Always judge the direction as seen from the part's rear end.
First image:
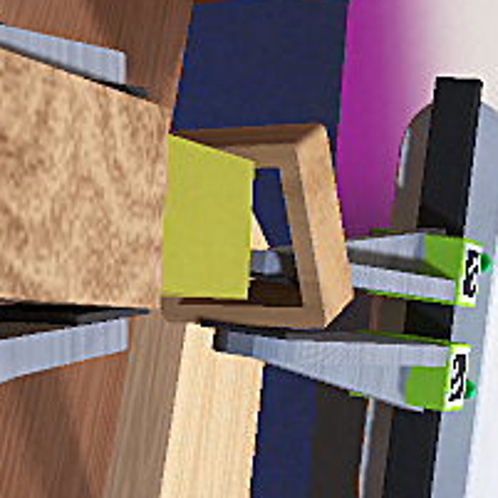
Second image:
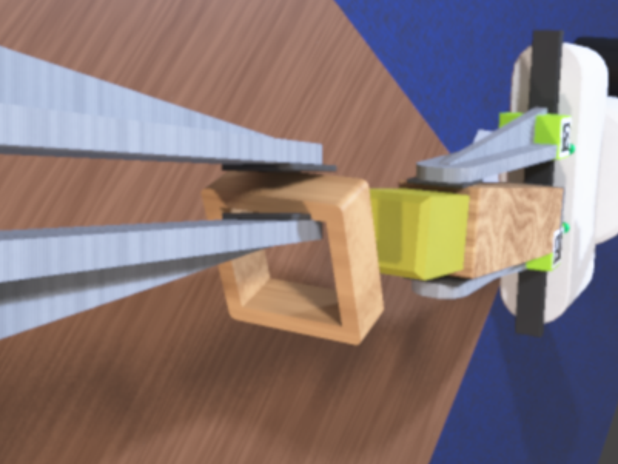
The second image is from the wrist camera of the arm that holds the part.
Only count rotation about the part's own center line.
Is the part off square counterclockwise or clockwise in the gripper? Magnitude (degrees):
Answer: 7 deg clockwise
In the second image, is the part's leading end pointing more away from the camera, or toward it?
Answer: Away
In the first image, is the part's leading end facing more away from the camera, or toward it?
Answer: Toward
